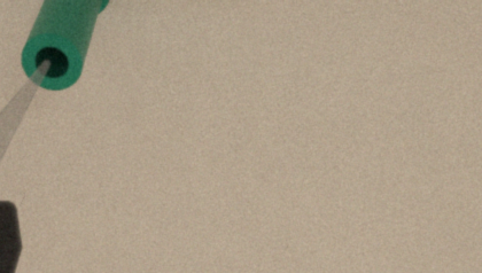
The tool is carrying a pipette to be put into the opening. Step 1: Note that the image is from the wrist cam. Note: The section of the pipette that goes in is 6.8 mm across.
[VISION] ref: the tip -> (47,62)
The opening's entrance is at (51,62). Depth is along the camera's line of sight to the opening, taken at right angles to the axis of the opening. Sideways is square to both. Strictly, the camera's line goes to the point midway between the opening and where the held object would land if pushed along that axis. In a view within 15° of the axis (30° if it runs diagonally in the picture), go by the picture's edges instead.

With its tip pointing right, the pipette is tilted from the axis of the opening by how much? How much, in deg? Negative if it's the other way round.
+6

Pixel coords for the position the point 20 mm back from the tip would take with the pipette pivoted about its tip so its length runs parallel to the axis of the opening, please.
(33,101)

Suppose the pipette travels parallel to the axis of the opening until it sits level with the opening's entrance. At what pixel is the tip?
(52,48)

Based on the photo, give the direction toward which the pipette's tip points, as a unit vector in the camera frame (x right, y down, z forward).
[0.06, -0.58, 0.81]

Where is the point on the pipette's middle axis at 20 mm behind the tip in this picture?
(21,101)

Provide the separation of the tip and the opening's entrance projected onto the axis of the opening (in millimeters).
8.1

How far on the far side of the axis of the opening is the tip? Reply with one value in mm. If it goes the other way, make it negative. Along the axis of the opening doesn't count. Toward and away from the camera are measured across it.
-3.2

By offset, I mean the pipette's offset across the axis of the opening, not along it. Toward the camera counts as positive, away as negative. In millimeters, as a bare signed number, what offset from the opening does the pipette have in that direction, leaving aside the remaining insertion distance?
3.2

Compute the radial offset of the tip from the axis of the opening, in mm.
3.4
